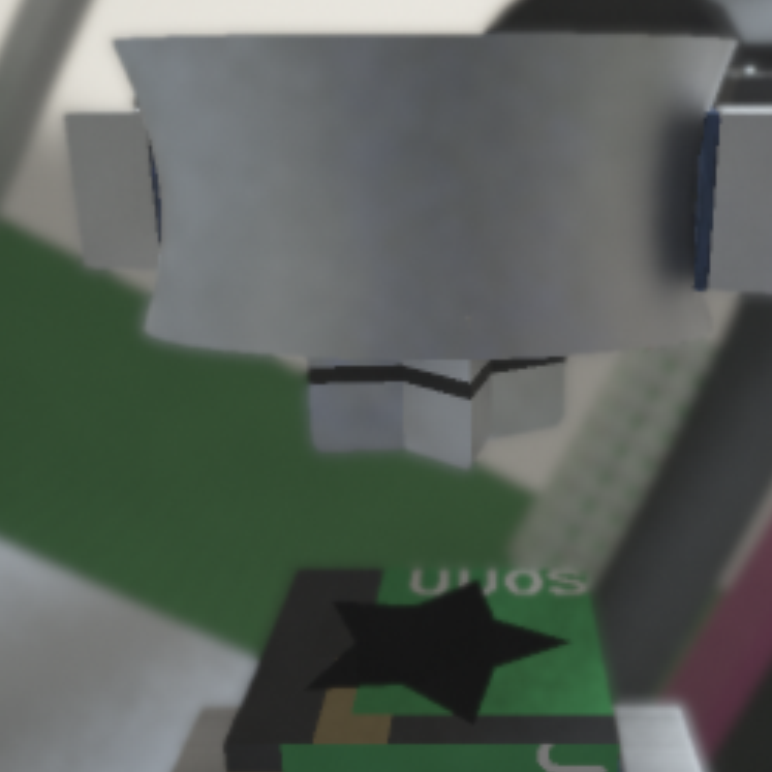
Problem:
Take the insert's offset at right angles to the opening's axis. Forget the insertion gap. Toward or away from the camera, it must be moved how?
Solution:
Toward the camera
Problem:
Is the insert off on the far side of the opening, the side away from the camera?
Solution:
Yes
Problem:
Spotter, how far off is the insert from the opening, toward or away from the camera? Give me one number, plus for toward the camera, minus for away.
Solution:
-2 mm
